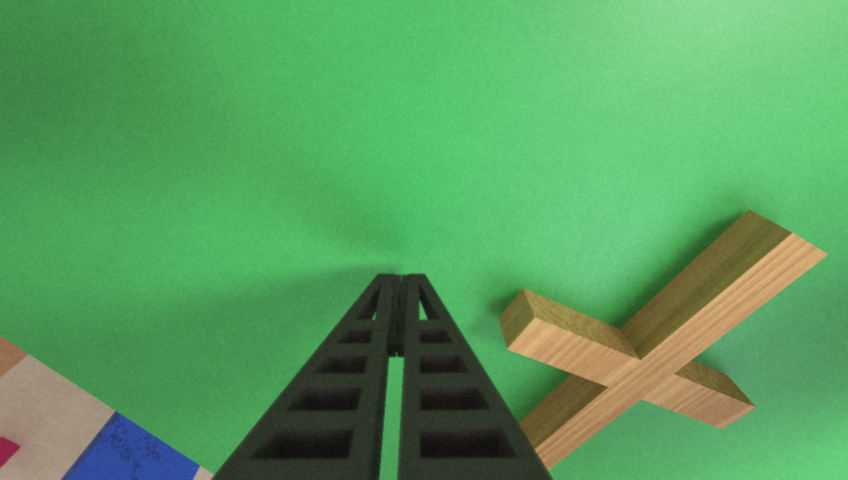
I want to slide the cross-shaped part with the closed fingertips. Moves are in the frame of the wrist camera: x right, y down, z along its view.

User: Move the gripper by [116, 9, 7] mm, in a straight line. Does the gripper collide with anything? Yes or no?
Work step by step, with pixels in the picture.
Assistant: Path of the gripper's tip: [401, 279] to [753, 305]
Height above the table: 10 mm to 10 mm
After 85 mm, a finger hits the cross-shaped part at [694, 315].
Answer: Yes
